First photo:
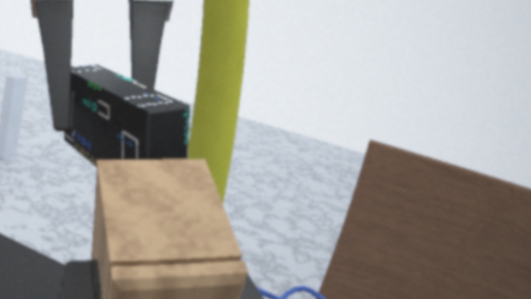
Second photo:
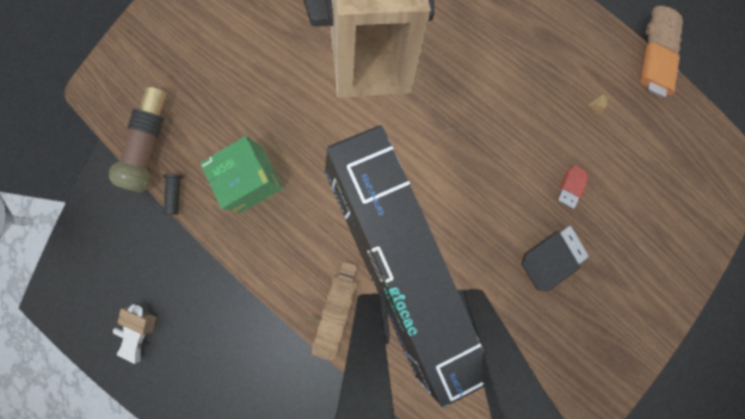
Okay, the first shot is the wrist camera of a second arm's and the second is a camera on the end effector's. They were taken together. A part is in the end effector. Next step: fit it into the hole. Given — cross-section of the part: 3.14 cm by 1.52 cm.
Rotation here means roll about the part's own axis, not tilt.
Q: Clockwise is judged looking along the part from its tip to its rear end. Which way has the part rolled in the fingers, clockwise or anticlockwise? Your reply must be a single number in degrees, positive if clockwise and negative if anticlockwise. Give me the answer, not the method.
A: -1.9
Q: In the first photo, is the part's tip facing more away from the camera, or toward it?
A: toward
